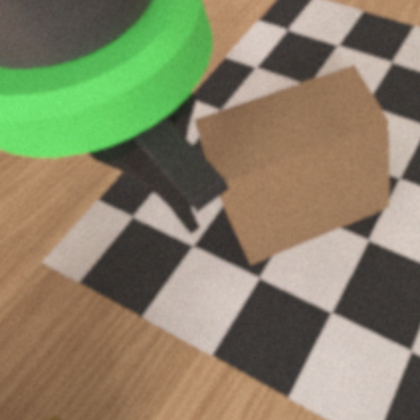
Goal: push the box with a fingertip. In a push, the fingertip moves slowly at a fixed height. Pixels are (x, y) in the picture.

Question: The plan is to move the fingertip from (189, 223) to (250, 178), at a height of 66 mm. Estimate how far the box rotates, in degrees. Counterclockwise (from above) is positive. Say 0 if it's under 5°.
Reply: 0
